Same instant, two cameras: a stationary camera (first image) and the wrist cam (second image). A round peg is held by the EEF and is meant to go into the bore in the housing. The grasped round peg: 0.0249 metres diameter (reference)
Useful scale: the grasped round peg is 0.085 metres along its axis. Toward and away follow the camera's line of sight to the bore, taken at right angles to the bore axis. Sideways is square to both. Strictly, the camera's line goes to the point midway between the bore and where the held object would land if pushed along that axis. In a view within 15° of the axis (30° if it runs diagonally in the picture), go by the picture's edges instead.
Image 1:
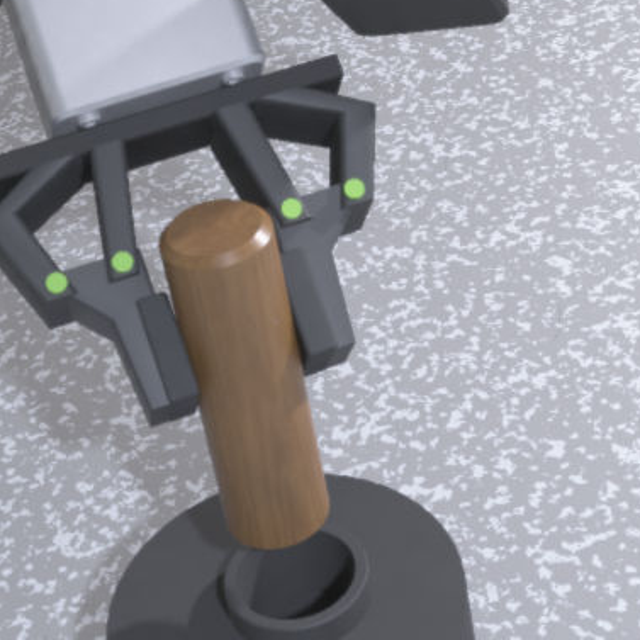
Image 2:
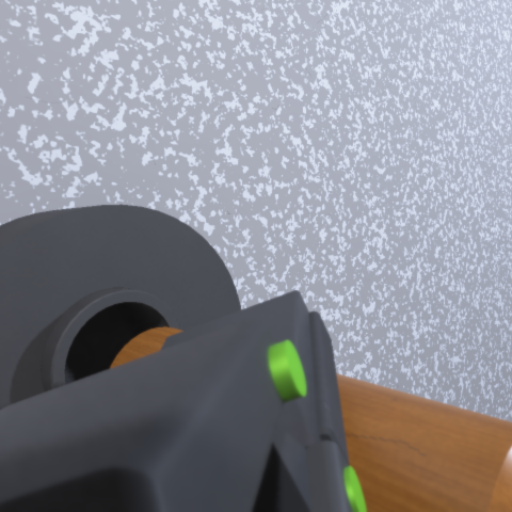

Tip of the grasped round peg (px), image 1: [278, 516]
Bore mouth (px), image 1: [295, 573]
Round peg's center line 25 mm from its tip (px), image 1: [261, 437]
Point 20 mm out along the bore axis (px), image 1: [281, 513]
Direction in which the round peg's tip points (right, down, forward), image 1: [0.16, 0.84, 0.52]
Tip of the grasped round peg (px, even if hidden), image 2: [152, 380]
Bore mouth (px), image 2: [123, 359]
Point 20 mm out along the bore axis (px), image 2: [161, 375]
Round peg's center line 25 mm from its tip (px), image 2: [214, 409]
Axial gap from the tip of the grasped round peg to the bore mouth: 17.6 mm
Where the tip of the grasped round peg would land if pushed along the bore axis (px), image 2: [119, 365]
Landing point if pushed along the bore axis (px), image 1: [290, 569]
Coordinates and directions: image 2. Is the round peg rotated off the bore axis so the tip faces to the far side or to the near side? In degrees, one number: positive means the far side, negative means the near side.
0
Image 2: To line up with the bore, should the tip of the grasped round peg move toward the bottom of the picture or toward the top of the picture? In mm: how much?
1.8 mm up
